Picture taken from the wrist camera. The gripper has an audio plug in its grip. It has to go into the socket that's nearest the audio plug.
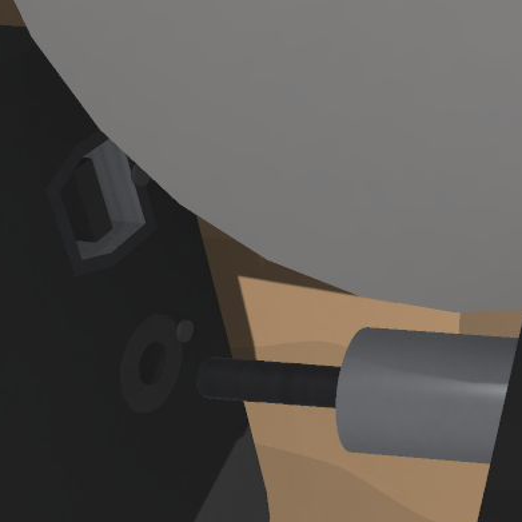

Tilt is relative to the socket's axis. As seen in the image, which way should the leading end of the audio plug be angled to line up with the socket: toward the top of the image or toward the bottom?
top
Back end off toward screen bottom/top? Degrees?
Toward screen top, 2°
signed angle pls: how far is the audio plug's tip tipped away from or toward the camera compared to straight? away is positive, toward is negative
-2°
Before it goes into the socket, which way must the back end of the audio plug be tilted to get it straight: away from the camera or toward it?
The back end must be tilted 2° toward the camera.
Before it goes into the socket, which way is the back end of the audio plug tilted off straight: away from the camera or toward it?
The back end is tilted 2° away from the camera.
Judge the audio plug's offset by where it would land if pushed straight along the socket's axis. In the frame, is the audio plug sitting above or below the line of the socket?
Below
